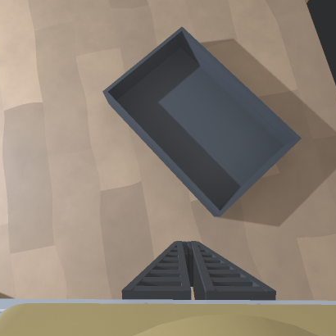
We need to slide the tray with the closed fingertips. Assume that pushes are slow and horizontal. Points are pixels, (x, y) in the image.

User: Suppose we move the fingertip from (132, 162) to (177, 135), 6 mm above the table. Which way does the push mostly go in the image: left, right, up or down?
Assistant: right

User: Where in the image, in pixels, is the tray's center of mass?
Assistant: (197, 122)

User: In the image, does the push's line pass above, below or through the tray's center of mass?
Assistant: Through it

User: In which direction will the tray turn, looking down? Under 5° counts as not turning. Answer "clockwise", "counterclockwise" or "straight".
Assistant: straight
